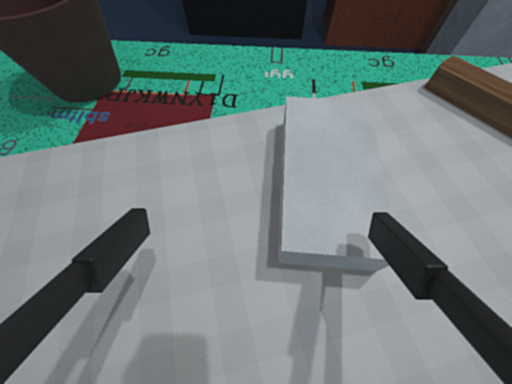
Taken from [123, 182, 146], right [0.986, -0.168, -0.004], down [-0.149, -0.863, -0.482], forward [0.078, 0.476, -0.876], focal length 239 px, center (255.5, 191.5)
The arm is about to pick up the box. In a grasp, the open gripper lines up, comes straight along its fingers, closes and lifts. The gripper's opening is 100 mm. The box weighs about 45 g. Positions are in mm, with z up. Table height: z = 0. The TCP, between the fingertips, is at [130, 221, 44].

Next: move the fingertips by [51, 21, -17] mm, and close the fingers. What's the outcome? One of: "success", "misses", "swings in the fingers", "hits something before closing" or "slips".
success
